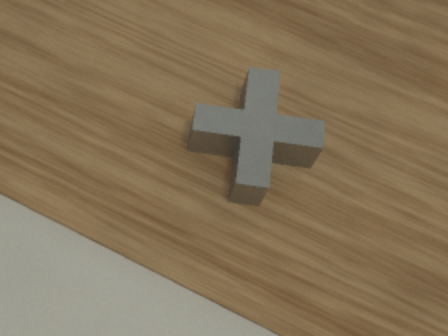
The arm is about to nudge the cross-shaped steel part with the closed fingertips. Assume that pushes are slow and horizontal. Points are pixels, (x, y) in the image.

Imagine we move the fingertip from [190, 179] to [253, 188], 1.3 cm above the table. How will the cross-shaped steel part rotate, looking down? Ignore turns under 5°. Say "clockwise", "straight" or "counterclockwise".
counterclockwise

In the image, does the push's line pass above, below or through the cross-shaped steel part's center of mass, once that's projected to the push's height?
Below it

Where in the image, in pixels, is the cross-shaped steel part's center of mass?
[254, 136]
